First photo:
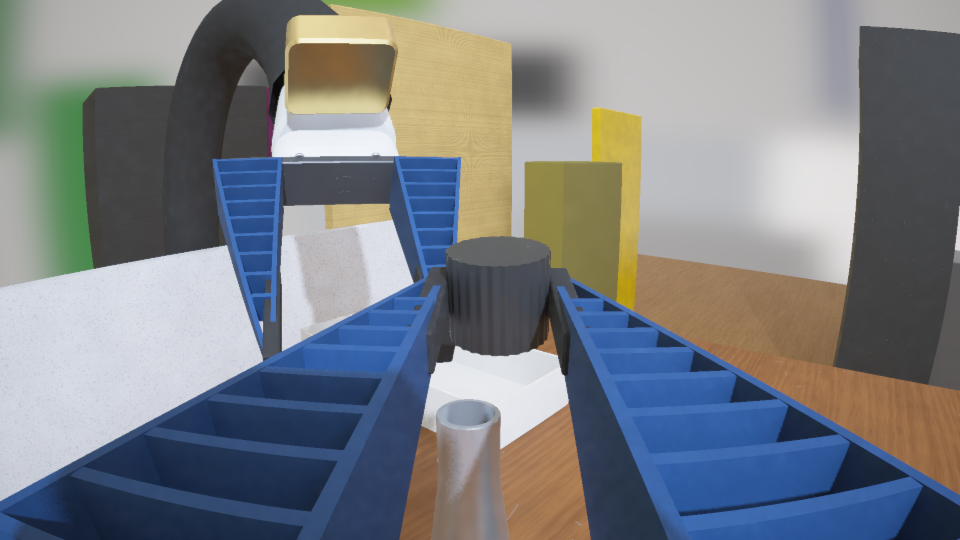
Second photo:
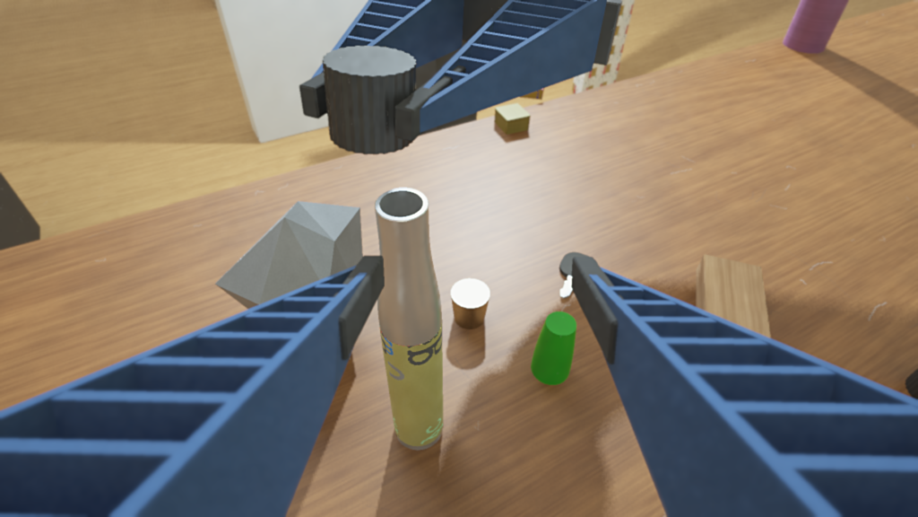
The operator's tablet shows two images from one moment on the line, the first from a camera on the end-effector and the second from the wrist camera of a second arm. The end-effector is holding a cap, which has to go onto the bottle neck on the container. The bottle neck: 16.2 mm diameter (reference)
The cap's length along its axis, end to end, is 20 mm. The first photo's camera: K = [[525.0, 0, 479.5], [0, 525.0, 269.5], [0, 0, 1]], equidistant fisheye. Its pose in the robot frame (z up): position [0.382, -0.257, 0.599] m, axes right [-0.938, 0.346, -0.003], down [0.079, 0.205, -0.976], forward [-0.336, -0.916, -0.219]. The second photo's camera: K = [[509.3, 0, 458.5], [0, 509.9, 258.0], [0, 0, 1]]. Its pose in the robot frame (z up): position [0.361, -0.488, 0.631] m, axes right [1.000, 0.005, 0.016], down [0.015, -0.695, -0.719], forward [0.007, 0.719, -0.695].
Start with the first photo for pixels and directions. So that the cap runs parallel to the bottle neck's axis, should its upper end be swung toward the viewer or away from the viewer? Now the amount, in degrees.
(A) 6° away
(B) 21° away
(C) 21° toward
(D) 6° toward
A
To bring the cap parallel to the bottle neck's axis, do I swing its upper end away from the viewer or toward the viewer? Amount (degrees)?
6° away
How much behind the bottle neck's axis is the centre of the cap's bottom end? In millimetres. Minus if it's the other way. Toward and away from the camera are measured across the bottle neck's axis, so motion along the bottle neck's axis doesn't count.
-0.2
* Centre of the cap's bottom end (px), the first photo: (499, 333)
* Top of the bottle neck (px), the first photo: (468, 412)
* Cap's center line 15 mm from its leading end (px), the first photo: (498, 272)
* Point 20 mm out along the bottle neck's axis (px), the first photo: (467, 337)
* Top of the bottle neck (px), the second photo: (401, 203)
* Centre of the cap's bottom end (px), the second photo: (372, 135)
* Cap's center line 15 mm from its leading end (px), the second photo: (370, 80)
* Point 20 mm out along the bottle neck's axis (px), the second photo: (396, 145)
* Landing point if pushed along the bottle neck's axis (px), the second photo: (379, 197)
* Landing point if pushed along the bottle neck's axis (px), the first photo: (498, 413)
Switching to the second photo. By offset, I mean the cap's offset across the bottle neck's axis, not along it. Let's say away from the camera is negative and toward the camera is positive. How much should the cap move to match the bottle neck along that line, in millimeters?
+3.9 mm
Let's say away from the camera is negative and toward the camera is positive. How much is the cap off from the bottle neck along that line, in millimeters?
-3.9 mm
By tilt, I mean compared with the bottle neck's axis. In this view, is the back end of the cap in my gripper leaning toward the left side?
No
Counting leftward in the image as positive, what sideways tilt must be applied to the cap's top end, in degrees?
4°
